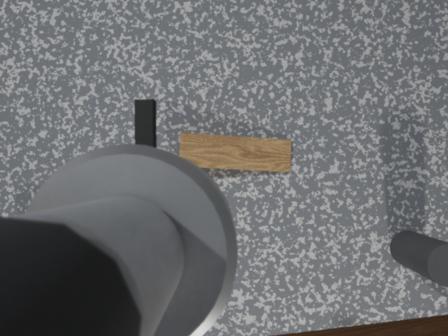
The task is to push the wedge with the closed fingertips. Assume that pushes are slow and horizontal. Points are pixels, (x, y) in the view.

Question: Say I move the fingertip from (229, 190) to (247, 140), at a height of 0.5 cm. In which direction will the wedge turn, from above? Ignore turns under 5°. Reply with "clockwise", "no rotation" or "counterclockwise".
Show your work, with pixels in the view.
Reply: In the view, it goes mostly up.
The center of mass is at (222, 152).
The push's line passes right of the center of mass.
Pushing up, right of the center of mass, turns it counterclockwise.
Answer: counterclockwise
